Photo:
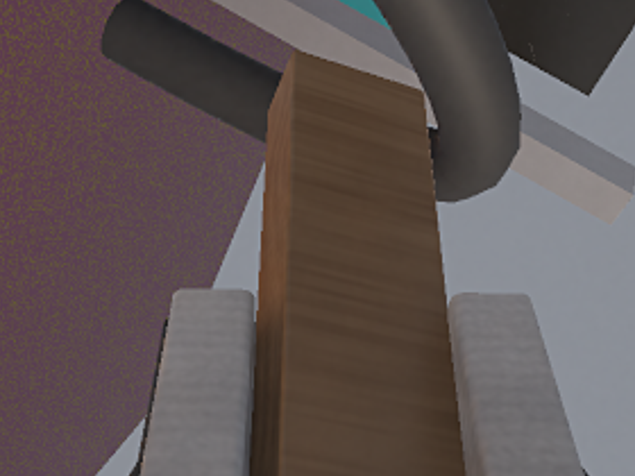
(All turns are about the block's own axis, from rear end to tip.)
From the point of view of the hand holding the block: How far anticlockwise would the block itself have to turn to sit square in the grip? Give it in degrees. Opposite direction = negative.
19
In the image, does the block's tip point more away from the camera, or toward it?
away
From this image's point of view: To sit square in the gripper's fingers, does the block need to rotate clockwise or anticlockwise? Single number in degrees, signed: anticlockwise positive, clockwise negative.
19
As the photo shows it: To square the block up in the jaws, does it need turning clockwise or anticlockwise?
anticlockwise
